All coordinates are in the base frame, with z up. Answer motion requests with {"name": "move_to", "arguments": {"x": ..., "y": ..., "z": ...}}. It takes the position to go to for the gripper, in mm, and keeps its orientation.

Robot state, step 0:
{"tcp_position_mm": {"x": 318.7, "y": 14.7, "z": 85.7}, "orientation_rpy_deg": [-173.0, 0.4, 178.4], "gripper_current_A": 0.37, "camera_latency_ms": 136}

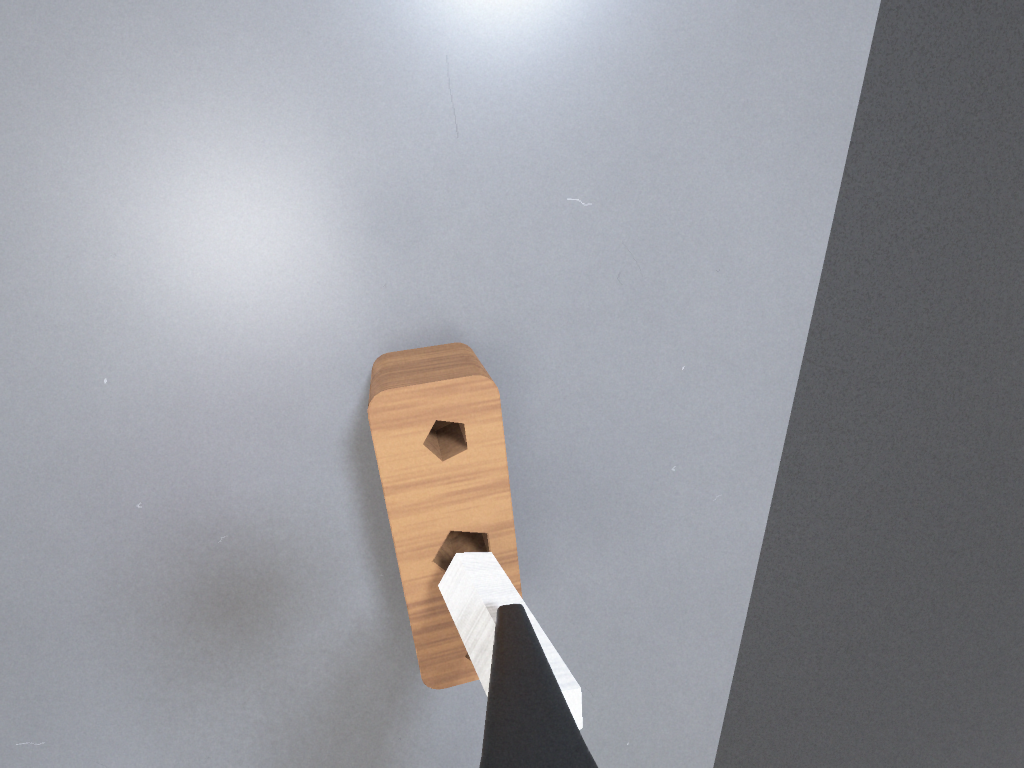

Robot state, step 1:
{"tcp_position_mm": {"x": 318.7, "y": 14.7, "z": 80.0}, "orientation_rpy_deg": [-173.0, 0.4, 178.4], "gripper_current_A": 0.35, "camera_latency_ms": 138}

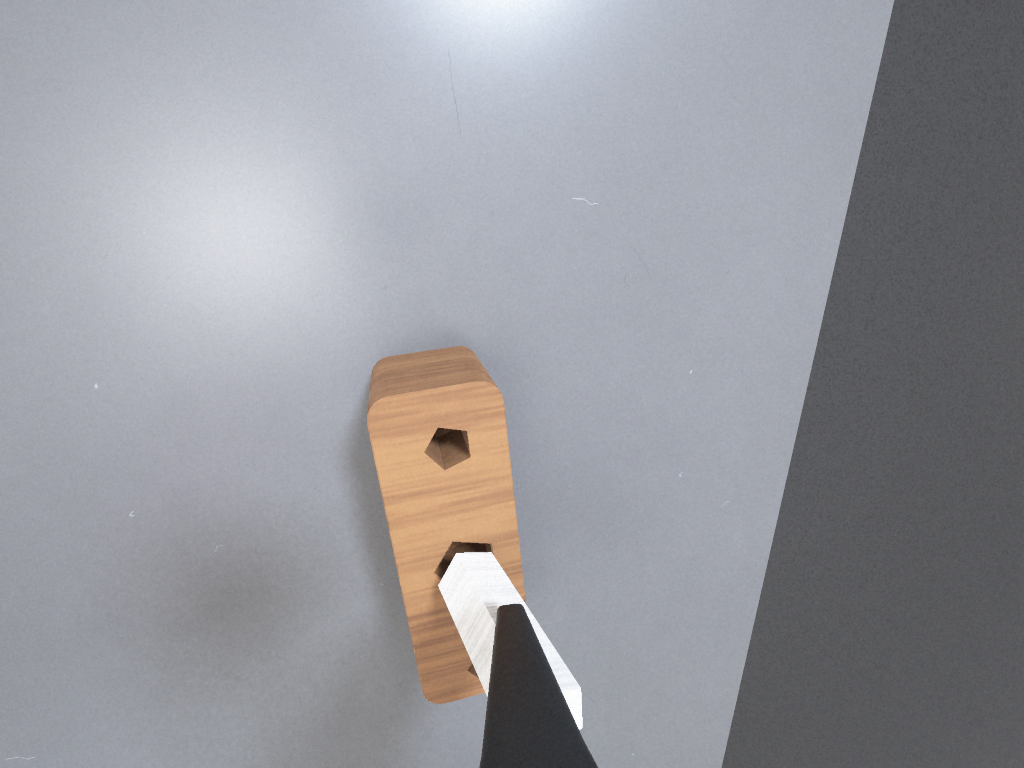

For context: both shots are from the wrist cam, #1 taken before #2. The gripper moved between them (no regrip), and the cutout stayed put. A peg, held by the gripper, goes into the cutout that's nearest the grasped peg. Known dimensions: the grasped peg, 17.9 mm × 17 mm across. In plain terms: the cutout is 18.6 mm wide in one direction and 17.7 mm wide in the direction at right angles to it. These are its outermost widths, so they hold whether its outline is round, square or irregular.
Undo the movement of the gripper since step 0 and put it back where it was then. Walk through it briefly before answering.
Now at {"x": 318.7, "y": 14.7, "z": 80.0}
Move by {"x": 0.0, "y": 0.0, "z": 5.7}
x: 318.7 + 0.0 = 318.7
y: 14.7 + 0.0 = 14.7
z: 80.0 + 5.7 = 85.7
=> {"name": "move_to", "arguments": {"x": 318.7, "y": 14.7, "z": 85.7}}
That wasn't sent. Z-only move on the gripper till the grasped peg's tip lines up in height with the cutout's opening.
{"name": "move_to", "arguments": {"x": 318.7, "y": 14.7, "z": 76.8}}
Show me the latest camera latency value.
138 ms
